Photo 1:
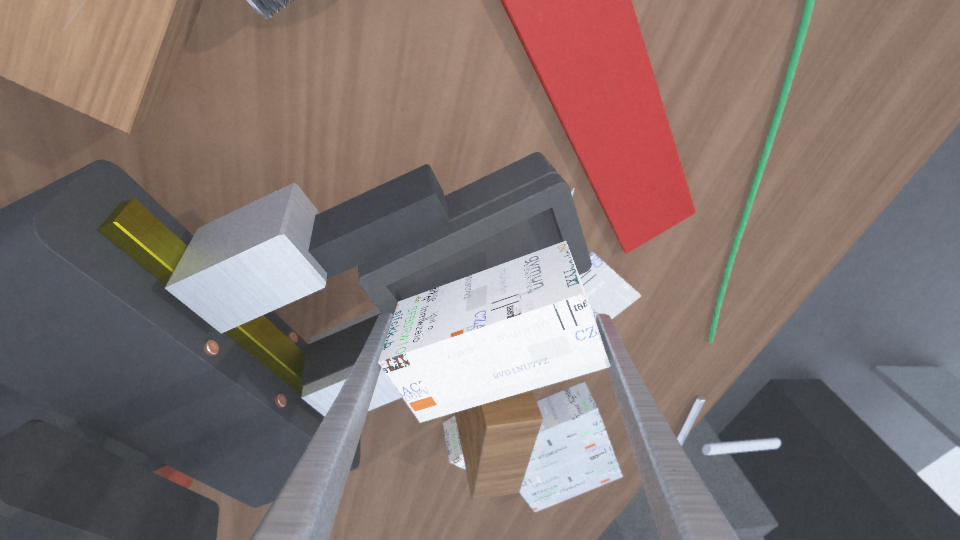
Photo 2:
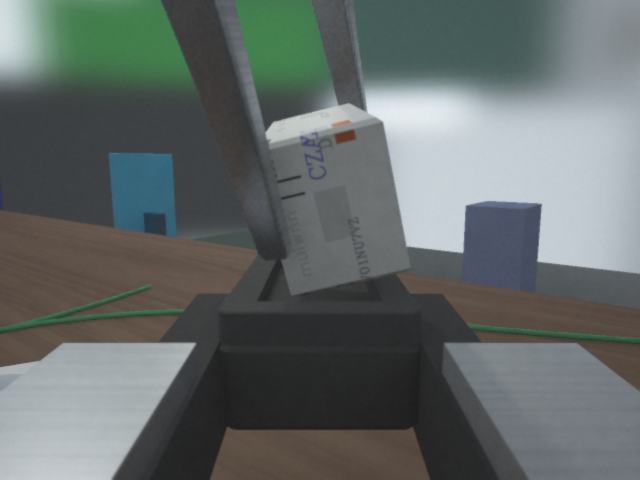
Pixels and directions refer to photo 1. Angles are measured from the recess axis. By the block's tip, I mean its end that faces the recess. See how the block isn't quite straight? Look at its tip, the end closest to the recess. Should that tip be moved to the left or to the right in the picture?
Left

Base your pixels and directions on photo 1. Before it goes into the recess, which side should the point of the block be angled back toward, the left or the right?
It should be angled back toward the left.

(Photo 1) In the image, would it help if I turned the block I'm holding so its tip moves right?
No

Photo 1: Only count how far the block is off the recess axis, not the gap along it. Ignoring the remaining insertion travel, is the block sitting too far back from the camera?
Yes.

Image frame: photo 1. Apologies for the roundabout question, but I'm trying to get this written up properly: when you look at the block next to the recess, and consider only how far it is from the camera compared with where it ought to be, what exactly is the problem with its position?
It's too far from the camera

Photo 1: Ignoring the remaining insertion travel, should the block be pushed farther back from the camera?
No.

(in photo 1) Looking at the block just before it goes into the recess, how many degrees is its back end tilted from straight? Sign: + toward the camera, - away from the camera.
+13°

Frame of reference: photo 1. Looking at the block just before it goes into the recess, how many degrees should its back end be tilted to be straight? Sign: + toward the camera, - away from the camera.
-13°

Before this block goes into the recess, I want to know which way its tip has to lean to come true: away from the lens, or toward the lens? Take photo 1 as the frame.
Toward the lens

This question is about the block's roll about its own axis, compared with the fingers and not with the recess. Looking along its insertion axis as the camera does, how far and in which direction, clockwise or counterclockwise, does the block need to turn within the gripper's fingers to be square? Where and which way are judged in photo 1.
It needs to turn 23° clockwise in the fingers.

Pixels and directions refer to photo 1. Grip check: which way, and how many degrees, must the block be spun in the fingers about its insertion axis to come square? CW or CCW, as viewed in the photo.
CW 23°

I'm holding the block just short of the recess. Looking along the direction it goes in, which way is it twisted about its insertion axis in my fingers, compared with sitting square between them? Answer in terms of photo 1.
Counterclockwise
